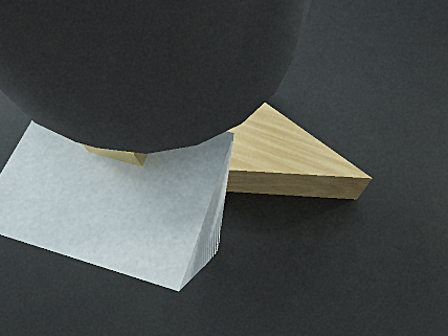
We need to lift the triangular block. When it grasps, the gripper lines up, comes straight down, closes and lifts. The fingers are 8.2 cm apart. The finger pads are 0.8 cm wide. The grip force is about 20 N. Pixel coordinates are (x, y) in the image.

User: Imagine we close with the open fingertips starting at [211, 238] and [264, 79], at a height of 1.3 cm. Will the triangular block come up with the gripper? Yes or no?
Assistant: Yes
